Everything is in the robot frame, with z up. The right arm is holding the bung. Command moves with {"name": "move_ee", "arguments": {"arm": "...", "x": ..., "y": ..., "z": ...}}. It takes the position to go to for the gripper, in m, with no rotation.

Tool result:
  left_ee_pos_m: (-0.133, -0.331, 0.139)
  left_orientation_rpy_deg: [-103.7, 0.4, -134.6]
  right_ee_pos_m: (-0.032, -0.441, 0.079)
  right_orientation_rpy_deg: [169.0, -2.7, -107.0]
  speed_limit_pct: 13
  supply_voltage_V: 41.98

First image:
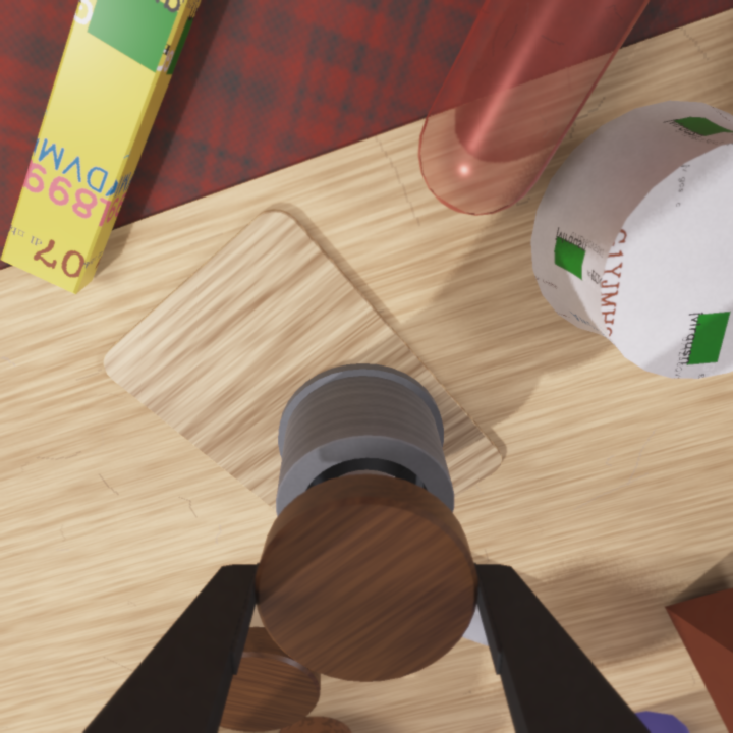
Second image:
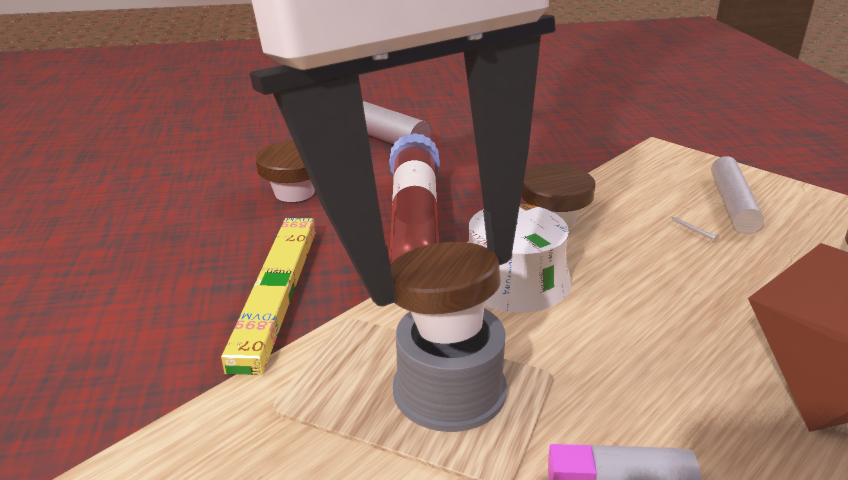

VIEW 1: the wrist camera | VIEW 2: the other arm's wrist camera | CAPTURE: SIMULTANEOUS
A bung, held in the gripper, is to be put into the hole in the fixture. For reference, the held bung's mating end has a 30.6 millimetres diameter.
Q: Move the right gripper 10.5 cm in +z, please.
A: {"name": "move_ee", "arguments": {"arm": "right", "x": -0.032, "y": -0.441, "z": 0.184}}
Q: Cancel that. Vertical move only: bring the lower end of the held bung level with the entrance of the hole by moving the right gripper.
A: {"name": "move_ee", "arguments": {"arm": "right", "x": -0.032, "y": -0.441, "z": 0.076}}
